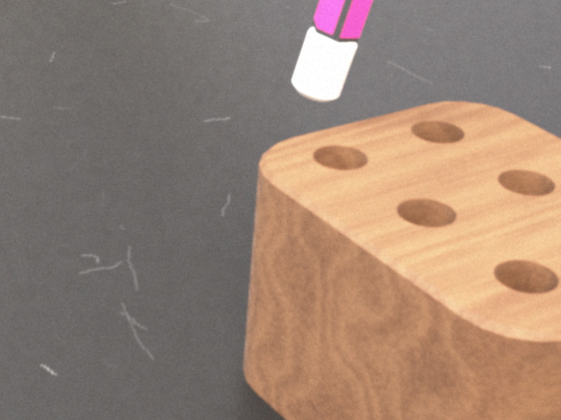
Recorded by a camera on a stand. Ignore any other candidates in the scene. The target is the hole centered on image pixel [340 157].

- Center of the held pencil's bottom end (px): (313, 92)
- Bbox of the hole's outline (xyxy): [312, 145, 368, 170]
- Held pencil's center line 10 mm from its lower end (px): (333, 36)
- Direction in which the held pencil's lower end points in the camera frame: [-0.26, 0.80, 0.53]
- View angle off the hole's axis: 64°
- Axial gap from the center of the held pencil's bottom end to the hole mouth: 3.8 mm
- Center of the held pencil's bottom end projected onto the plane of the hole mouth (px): (311, 114)
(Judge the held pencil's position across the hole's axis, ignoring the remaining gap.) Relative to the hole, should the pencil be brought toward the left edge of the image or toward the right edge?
It should be brought toward the right edge.
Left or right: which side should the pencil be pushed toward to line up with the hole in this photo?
right
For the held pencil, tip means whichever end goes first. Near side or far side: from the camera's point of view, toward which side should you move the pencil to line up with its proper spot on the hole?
Near side
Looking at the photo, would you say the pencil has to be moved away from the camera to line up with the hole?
No
